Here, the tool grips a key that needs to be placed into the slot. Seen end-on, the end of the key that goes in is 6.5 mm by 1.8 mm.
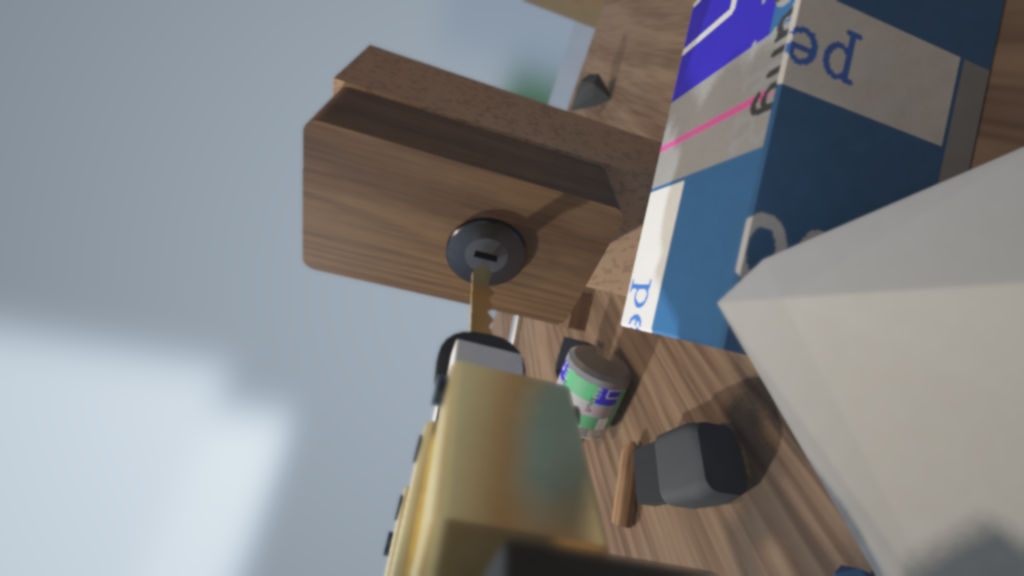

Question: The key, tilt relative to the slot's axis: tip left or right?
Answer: Left
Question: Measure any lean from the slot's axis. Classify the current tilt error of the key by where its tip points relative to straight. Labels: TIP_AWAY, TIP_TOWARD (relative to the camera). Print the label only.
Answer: TIP_TOWARD
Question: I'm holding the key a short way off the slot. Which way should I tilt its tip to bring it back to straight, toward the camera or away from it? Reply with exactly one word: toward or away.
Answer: away
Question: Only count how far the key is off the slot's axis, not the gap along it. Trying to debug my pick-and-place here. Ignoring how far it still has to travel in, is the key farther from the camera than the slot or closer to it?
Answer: Farther
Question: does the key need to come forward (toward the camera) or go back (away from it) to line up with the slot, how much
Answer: forward, 2 mm
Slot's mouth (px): [486, 256]
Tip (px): [483, 267]
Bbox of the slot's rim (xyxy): [473, 250, 499, 262]
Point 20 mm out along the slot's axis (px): [483, 302]
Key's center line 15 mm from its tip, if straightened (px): [481, 302]
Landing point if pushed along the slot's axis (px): [483, 262]
